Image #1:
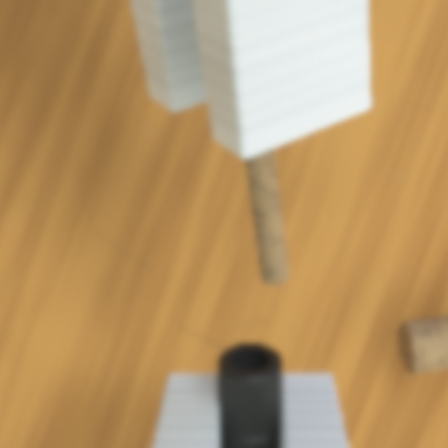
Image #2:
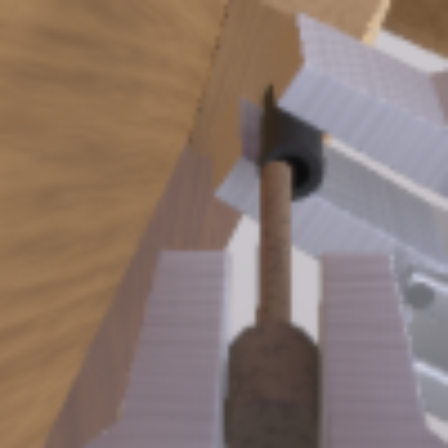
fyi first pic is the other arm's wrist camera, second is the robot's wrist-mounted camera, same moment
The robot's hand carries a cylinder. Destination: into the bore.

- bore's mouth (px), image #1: [250, 359]
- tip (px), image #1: [275, 276]
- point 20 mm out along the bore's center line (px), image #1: [250, 241]
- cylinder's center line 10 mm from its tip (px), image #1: [268, 220]
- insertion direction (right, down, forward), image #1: [0.00, 0.95, 0.31]
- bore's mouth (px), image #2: [291, 172]
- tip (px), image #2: [276, 173]
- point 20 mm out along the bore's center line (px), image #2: [290, 243]
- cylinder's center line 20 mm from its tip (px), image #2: [275, 270]
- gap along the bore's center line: 11.4 mm
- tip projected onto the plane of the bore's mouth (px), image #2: [277, 136]
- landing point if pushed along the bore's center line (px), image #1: [274, 341]

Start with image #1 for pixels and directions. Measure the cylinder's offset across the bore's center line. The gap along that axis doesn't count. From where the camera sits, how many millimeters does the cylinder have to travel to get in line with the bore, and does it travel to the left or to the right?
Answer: 3.8 mm, to the left

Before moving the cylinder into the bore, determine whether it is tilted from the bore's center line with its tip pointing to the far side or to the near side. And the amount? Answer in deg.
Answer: 5 deg to the far side

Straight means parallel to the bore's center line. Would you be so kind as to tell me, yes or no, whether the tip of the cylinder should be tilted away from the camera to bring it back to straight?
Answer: No

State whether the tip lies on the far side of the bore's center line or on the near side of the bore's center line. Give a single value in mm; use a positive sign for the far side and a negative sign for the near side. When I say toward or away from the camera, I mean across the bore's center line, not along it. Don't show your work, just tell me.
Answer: 4.9

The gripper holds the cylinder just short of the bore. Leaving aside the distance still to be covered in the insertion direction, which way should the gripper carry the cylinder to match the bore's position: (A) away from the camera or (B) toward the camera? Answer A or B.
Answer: B
